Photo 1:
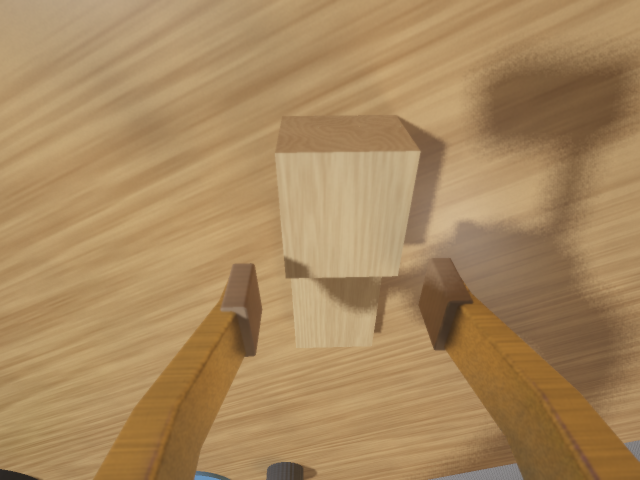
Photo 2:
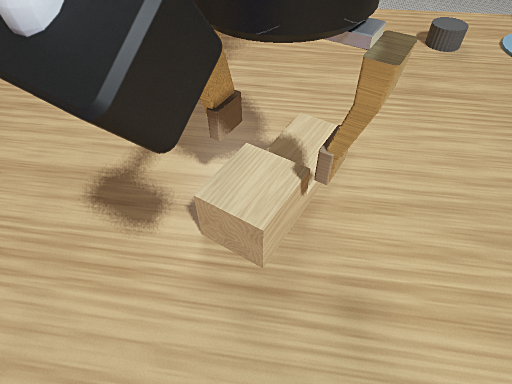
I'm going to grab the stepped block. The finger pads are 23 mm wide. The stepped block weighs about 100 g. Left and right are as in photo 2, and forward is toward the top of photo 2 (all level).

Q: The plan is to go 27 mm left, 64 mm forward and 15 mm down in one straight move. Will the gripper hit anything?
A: No.
